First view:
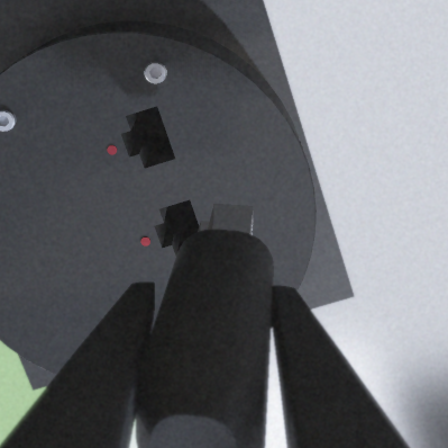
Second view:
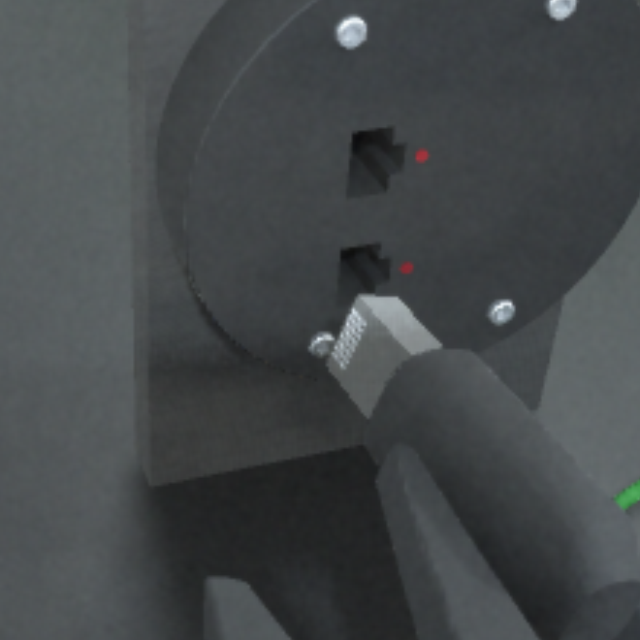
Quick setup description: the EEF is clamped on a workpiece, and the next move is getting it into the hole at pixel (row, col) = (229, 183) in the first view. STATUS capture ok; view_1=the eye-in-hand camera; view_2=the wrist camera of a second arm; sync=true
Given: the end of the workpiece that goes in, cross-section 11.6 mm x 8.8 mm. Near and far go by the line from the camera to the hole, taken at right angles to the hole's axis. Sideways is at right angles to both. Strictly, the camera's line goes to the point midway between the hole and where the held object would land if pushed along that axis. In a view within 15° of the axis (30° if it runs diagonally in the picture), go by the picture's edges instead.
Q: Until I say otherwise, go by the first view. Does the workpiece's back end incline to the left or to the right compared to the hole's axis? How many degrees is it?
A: 5 deg left
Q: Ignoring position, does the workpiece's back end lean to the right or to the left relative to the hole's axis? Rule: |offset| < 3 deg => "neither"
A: Left
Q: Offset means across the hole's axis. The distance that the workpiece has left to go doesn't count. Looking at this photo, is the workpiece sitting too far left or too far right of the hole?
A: It's sitting too far right.
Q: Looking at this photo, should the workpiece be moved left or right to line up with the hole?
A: It should be moved left.
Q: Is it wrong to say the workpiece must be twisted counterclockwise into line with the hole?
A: No
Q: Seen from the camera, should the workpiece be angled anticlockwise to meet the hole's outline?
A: Yes
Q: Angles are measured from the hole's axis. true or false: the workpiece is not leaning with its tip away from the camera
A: true
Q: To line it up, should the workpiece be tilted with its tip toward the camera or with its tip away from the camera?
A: Tilt it 2° with its tip away from the camera.
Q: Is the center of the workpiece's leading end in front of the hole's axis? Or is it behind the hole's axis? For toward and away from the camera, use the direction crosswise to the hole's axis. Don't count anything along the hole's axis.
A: In front
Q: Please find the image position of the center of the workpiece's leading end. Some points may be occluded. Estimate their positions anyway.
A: [232, 235]
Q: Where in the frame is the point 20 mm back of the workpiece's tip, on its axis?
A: [221, 300]
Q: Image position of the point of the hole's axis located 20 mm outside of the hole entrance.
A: [177, 275]
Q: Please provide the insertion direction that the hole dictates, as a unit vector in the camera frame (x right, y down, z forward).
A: [0.00, -0.20, 0.98]
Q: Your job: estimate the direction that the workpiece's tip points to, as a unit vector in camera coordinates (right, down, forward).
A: [0.09, -0.22, 0.97]
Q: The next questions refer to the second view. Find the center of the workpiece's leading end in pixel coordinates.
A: [360, 330]
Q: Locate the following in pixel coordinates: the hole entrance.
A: [370, 163]
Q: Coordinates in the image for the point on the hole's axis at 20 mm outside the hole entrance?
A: [430, 234]
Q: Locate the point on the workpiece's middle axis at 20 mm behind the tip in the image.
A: [442, 428]
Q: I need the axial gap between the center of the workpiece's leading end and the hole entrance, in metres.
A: 0.0280
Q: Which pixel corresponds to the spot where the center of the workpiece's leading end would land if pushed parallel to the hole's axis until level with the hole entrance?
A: [285, 219]
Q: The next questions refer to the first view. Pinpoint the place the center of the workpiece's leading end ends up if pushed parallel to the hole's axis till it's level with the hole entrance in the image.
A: [230, 177]
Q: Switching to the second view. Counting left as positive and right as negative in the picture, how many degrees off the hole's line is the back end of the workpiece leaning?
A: -5°
